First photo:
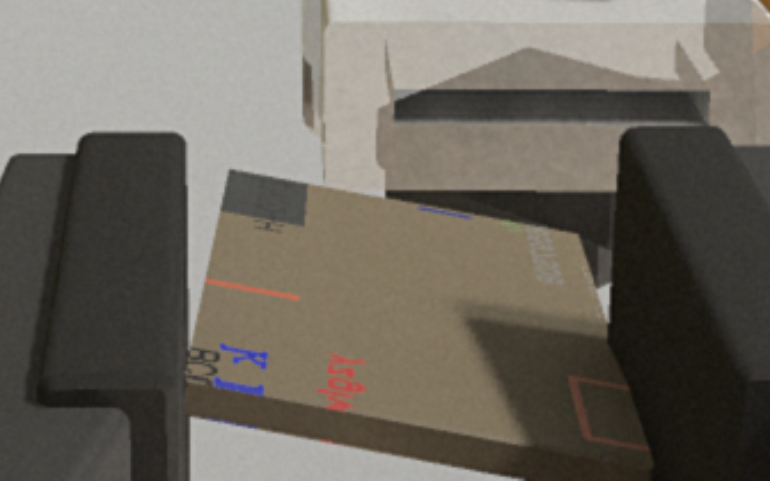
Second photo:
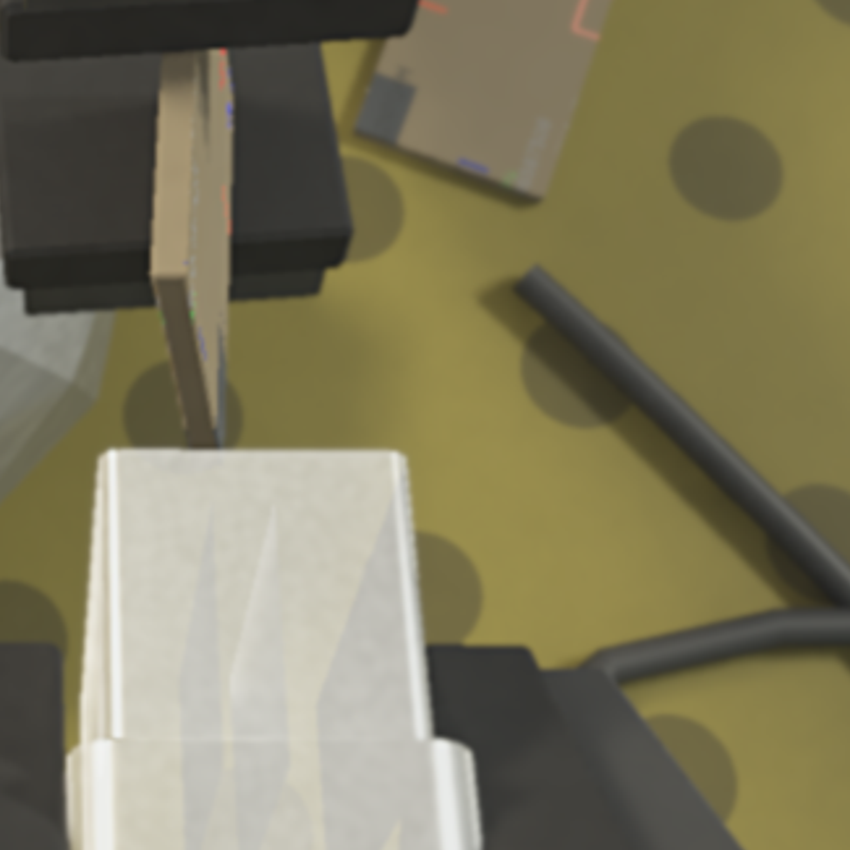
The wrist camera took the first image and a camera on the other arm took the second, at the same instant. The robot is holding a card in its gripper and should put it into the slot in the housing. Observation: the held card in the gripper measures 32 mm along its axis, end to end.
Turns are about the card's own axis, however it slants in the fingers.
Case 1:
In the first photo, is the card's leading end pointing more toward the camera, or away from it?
away
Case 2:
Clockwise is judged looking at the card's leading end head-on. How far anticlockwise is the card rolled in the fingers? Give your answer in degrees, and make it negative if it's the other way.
10
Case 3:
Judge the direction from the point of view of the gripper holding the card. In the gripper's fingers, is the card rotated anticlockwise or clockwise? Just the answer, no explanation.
clockwise
